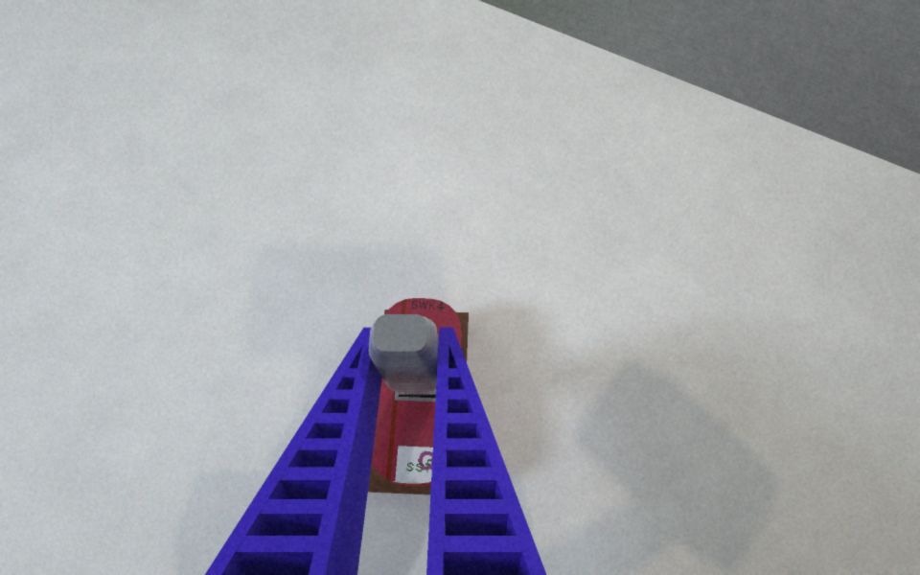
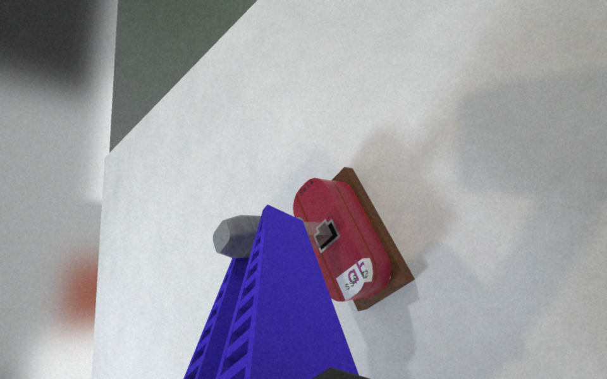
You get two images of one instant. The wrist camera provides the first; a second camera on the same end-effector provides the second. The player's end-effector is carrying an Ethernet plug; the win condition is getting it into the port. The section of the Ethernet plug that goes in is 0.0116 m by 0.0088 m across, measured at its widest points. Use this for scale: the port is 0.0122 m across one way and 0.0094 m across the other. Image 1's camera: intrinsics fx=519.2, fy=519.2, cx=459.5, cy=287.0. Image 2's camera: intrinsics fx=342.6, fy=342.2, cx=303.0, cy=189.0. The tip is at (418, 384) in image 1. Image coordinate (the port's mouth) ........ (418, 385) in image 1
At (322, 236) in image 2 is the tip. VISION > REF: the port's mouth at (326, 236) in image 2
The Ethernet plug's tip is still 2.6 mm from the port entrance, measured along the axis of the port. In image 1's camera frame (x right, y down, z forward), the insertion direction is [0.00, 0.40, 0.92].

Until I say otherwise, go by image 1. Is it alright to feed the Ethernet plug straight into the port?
Not yet. Twist the Ethernet plug 2.4° clockwise, as seen from its tail end. Then guide it straight in.
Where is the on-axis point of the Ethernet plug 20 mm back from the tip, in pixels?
(412, 367)
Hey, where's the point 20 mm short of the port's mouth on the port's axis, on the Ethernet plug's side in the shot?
(413, 369)
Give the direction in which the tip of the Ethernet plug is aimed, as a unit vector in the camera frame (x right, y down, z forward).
[0.01, 0.40, 0.92]
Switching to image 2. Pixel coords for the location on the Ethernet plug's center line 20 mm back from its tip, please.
(287, 236)
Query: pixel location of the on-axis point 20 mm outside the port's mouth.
(292, 236)
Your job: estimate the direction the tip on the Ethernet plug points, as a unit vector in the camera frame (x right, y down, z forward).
[0.75, 0.09, 0.65]
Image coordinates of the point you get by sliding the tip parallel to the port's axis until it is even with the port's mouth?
(326, 236)
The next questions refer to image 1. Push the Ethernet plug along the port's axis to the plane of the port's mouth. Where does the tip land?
(418, 385)
